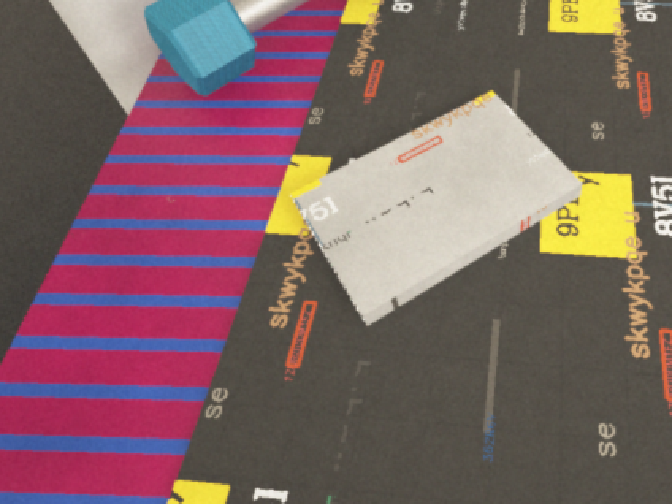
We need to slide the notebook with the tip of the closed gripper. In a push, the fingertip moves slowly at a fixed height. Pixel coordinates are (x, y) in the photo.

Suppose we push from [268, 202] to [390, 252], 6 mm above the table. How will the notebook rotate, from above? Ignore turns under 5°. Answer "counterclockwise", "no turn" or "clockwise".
counterclockwise
